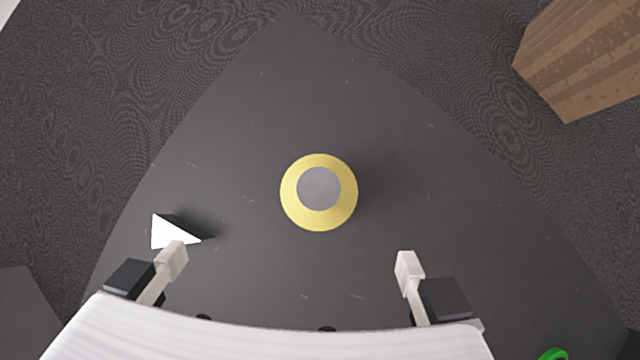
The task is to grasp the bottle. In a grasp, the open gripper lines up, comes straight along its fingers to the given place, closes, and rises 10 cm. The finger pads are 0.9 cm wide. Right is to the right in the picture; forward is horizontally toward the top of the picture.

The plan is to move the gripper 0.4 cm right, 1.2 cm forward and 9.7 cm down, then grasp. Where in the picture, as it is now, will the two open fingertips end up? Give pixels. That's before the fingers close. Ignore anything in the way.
(248, 219) and (368, 223)

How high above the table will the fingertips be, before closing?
8.1 cm

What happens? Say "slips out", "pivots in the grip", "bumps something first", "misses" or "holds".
slips out

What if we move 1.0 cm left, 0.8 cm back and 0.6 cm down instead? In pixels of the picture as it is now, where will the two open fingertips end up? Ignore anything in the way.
(176, 261) and (371, 275)

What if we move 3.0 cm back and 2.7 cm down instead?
(211, 293) and (381, 302)

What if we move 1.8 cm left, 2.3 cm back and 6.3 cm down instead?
(207, 267) and (344, 276)

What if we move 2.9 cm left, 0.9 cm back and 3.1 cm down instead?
(170, 254) and (328, 268)

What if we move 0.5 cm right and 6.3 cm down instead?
(236, 237) and (378, 243)

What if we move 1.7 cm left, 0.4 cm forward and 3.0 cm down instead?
(185, 234) and (351, 244)
